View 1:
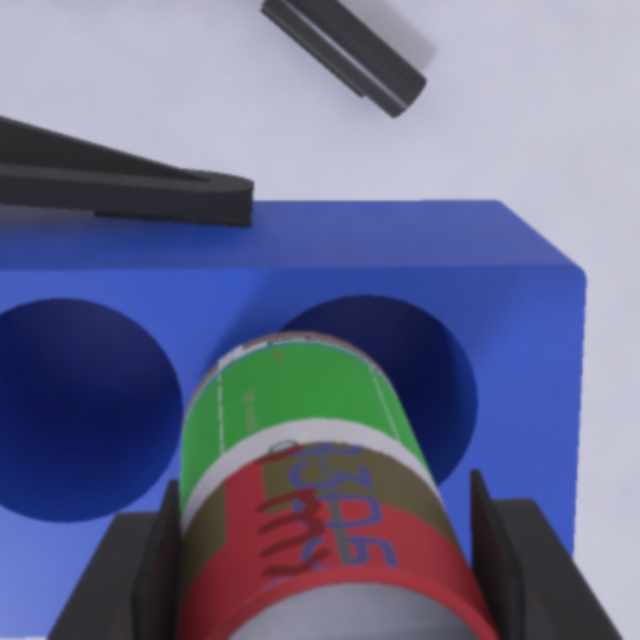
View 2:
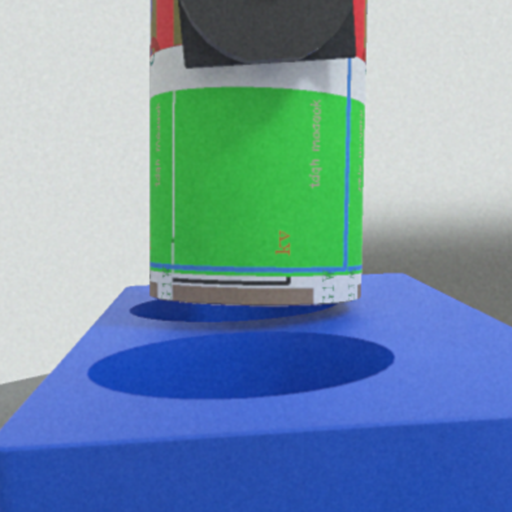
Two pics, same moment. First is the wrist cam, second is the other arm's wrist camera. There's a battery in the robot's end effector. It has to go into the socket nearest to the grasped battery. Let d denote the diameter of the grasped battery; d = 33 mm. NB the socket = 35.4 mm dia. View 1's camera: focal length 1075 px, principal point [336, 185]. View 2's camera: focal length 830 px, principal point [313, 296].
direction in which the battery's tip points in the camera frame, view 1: [-0.12, -0.22, 0.97]
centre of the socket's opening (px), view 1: [363, 407]
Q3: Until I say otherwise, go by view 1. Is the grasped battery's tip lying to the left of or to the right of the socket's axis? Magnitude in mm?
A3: 11.0 mm left
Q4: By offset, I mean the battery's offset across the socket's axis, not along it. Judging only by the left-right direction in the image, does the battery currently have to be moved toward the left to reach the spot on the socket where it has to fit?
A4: No
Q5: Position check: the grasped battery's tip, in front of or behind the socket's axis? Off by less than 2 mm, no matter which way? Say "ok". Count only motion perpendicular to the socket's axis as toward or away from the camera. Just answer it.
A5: ok
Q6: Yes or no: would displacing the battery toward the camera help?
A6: Yes
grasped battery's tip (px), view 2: [255, 297]
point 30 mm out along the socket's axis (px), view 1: [385, 496]
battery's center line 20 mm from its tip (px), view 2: [257, 168]
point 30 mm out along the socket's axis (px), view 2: [226, 124]
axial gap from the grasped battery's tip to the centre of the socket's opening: 2.5 mm
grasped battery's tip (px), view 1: [293, 434]
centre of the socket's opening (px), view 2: [235, 304]
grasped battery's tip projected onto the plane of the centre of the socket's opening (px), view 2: [256, 312]
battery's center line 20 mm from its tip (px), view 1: [305, 502]
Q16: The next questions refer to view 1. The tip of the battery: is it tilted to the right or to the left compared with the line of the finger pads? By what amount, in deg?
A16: 6° left
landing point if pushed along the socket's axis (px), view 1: [292, 428]
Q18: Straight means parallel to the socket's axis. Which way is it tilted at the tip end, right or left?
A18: left
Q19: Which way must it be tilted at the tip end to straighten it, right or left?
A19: right
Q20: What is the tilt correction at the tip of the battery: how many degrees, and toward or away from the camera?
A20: 4° away from the camera
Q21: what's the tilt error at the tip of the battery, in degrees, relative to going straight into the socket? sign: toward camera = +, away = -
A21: +4°
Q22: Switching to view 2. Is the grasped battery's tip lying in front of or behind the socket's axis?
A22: in front
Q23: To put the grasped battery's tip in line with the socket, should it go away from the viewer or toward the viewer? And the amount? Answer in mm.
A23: 10.6 mm away
